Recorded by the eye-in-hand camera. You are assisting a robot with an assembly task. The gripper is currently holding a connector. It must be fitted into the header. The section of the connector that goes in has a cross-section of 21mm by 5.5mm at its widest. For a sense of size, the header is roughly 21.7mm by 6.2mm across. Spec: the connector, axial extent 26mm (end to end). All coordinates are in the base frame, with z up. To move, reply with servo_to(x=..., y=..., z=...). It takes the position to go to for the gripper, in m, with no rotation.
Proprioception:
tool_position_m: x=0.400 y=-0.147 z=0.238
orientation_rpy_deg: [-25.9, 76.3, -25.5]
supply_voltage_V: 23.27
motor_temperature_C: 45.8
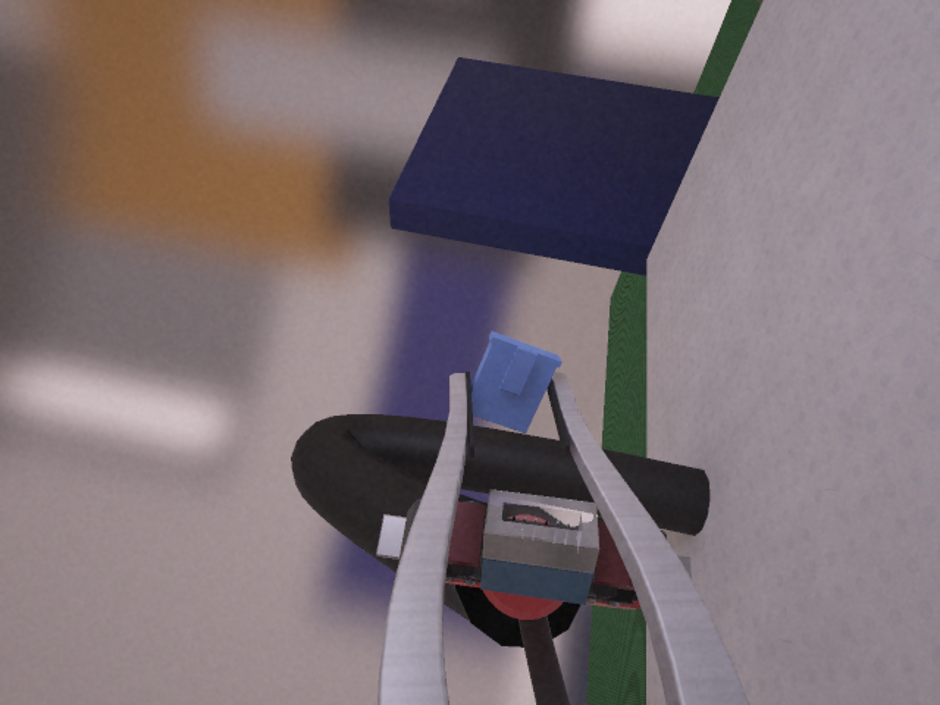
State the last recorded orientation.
[-25.9, 76.3, -25.5]
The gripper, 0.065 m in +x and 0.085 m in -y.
servo_to(x=0.465, y=-0.232, z=0.238)
